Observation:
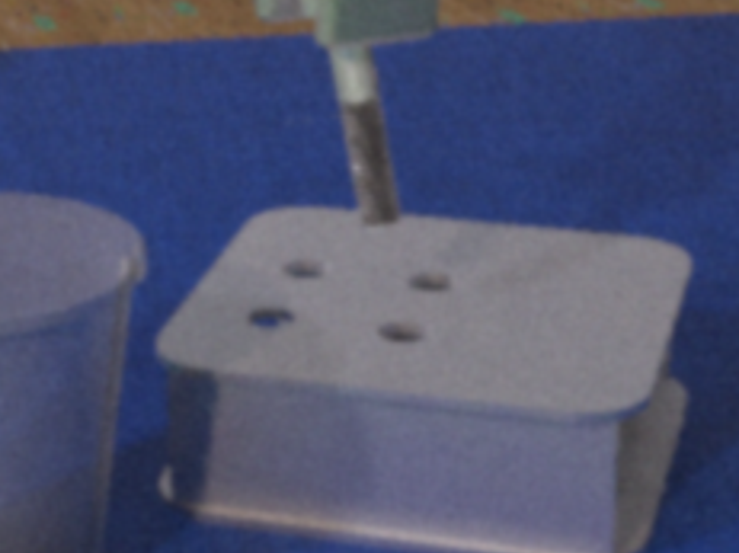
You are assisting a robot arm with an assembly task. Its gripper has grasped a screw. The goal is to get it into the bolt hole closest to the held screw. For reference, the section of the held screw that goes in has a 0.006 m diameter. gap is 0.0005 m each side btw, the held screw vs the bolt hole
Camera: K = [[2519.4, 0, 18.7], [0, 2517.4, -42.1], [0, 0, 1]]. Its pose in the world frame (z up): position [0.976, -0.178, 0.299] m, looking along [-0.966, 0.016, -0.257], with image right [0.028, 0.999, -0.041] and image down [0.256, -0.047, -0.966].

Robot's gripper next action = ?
Swing the screw's top 10 deg to the right and 8 deg nearer to the camera, pivoting on its bottom. Shift the screw 2.9 mm to the right and 1.3 mm nearer to the camera. Then slide it straight in.

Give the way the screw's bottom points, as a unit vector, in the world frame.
[0.16, 0.14, -0.98]

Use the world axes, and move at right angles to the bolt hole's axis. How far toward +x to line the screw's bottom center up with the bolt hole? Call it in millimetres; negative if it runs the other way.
1.7

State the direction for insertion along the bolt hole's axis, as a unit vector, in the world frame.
[0.00, 0.00, -1.00]

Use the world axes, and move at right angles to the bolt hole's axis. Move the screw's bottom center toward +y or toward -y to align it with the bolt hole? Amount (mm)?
2.7 mm +y

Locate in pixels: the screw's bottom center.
[381, 224]

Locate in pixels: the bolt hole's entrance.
[403, 332]

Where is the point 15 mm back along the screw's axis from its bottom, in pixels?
[363, 120]

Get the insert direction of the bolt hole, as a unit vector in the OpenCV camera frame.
[0.04, 0.97, 0.26]

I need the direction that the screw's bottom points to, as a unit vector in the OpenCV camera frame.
[0.19, 0.98, 0.10]

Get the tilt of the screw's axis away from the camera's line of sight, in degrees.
77

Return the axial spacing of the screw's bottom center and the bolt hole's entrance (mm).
15.7

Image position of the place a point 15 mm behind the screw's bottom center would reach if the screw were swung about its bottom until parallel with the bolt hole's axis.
[381, 122]

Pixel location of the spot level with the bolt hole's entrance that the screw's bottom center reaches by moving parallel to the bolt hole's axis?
[382, 328]
